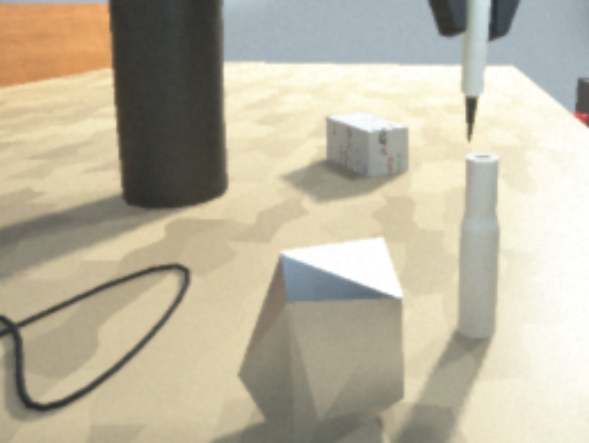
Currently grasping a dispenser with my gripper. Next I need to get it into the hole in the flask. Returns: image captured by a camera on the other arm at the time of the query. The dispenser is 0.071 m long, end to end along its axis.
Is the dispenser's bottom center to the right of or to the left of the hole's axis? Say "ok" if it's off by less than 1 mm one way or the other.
left
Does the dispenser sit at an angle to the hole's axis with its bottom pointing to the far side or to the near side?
far side
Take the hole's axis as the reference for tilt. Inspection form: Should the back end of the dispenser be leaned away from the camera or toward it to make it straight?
The back end should be leaned 19.7° away from the camera.
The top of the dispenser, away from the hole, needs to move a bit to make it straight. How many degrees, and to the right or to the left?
1.7° to the left
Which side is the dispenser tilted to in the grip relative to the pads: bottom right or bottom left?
right
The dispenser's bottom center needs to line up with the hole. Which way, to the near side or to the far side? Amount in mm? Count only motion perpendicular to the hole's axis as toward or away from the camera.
Hard to tell from this view: probably between 3.0 mm to the far side and 21.0 mm to the far side. I'd look again from closer, or from another side.
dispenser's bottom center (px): [469, 142]
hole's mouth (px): [482, 157]
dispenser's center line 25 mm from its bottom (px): [472, 88]
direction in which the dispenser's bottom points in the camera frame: [-0.02, 0.85, 0.53]
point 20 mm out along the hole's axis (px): [484, 111]
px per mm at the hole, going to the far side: 0.6
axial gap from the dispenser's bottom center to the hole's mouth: 8.7 mm
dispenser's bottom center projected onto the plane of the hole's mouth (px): [468, 162]
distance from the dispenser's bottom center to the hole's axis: 12.1 mm
